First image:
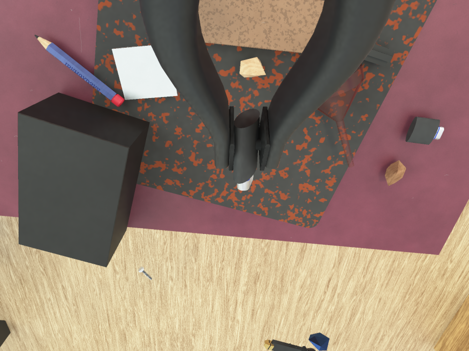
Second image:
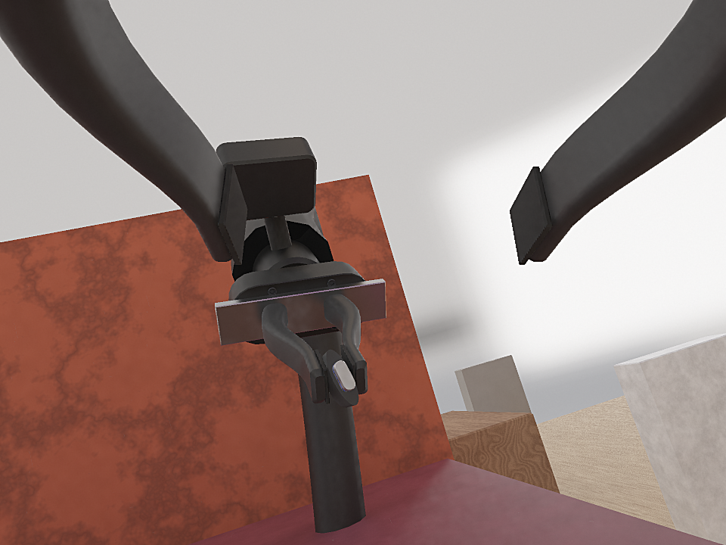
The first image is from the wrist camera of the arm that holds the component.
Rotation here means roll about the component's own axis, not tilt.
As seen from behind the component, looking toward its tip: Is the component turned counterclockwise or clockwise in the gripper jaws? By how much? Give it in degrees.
Clockwise, 16°
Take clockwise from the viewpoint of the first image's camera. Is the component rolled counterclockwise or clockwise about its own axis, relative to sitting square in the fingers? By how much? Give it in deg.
Clockwise, 16°
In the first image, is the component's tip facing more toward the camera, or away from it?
Away
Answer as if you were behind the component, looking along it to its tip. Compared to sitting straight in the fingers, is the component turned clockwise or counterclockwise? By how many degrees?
Clockwise, 16°
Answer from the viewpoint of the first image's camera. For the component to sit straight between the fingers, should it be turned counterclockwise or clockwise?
Counterclockwise
